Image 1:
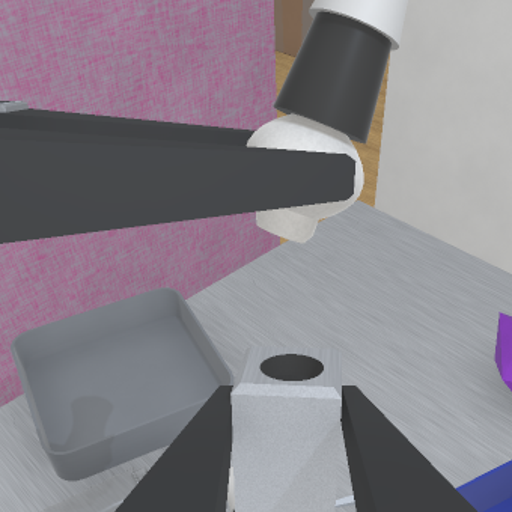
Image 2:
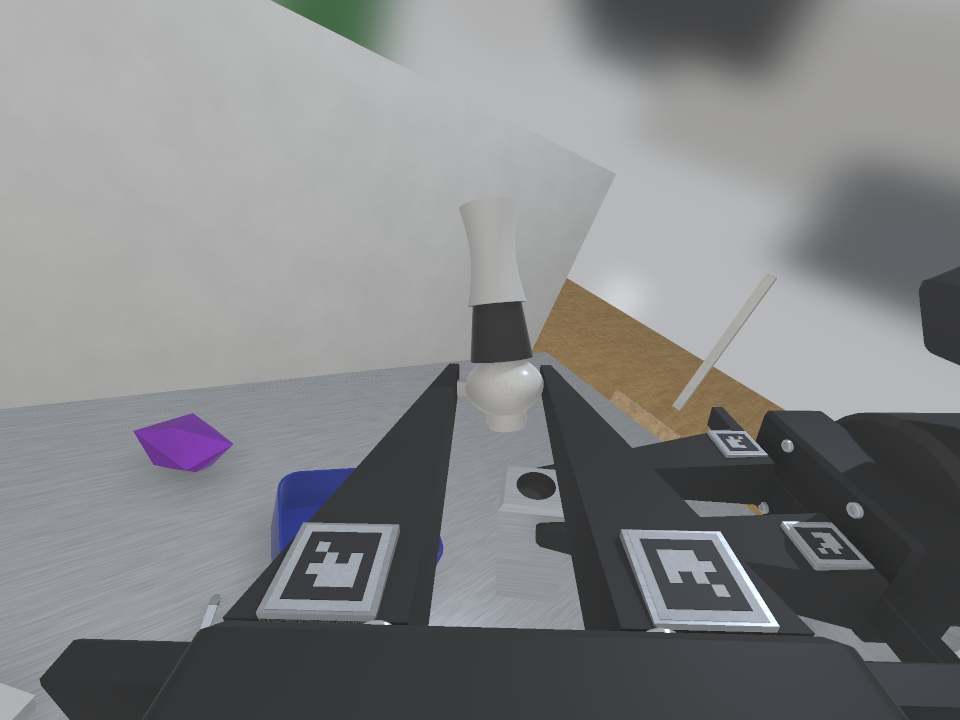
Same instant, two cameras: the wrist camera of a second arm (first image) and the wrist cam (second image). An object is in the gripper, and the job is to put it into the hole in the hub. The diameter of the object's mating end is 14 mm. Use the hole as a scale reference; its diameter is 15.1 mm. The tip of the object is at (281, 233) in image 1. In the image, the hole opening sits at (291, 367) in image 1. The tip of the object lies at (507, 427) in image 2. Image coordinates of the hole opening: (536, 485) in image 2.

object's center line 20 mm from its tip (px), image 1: (312, 145)
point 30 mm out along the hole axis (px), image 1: (293, 238)
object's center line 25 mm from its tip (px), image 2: (501, 356)
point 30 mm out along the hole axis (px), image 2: (541, 419)
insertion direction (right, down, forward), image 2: [0.00, 0.90, 0.43]
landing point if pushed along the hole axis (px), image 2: (505, 489)
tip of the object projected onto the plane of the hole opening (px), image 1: (280, 346)
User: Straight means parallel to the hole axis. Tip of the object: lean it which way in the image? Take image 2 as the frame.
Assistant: Left
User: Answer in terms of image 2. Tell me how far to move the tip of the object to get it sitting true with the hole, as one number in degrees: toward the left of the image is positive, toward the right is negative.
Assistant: 7.8°
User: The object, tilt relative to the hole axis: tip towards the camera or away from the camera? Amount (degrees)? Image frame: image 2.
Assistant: 19.5° towards
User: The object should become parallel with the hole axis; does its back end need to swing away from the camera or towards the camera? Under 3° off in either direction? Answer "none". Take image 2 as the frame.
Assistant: towards
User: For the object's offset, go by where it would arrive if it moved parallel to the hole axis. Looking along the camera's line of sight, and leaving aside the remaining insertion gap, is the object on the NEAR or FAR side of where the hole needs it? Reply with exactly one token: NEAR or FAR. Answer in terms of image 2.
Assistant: NEAR
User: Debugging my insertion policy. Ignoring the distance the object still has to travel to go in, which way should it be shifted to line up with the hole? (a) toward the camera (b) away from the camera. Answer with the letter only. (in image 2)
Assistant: b
